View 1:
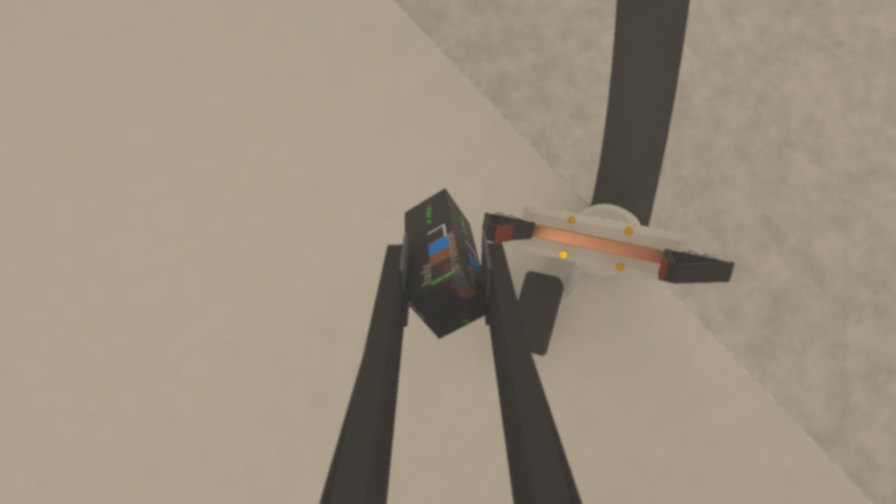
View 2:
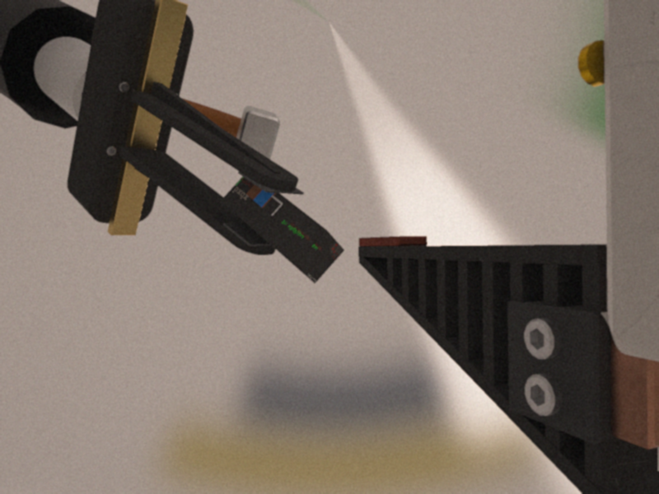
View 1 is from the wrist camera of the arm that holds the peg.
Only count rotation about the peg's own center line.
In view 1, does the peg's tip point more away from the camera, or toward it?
away
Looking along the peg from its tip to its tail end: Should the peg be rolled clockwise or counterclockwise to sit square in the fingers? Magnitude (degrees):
31° counterclockwise
